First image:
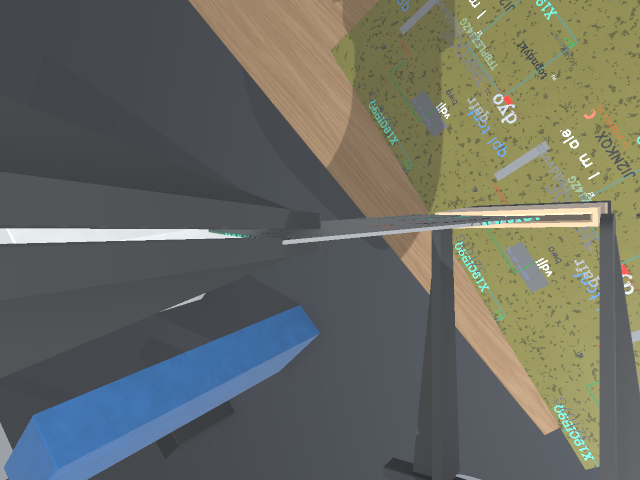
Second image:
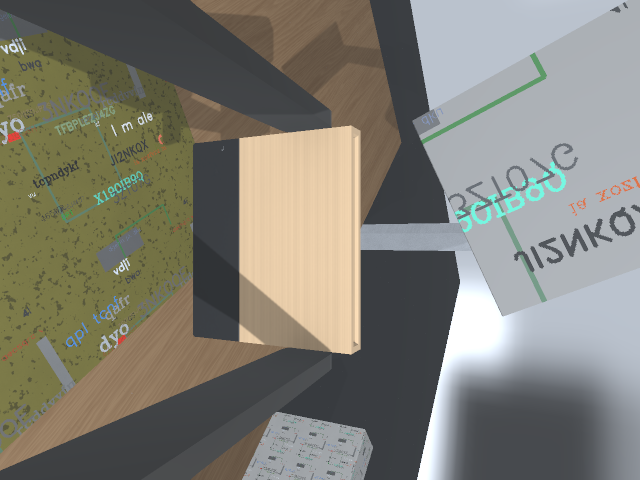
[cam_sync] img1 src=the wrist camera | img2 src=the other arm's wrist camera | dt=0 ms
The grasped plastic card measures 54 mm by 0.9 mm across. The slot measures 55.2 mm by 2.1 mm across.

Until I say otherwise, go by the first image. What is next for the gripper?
Swing the grasped plastic card's tail end 7° toward the bottom of the picture and 23° toward the viewer, pivoting on its leading end. Move the grasped plastic card 0.0044 m toward the bottom of the picture and 0.0054 m toward the viewer. Then push it straight in.
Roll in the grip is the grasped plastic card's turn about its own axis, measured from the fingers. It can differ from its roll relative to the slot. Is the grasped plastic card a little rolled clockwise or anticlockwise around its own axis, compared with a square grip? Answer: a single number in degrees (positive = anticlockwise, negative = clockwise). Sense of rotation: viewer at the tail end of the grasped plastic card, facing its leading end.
-3
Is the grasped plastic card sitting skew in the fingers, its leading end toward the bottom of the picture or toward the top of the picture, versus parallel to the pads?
up
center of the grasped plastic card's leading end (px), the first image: (470,216)
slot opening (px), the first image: (508,219)
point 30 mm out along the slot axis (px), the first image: (485,226)
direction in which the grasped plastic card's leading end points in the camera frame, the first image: [0.87, -0.08, 0.49]
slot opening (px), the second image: (356,239)
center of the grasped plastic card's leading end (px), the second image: (455,214)
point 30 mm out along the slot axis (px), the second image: (472,239)
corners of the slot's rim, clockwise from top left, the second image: (354,137), (357,138), (357,341), (354,342)
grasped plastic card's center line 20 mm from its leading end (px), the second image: (535,178)
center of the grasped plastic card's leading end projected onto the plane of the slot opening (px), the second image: (360,216)
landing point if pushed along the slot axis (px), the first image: (491,211)
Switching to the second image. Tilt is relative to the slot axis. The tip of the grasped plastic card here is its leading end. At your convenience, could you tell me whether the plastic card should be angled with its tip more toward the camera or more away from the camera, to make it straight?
Away
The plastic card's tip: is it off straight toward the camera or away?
Toward, by 2°.
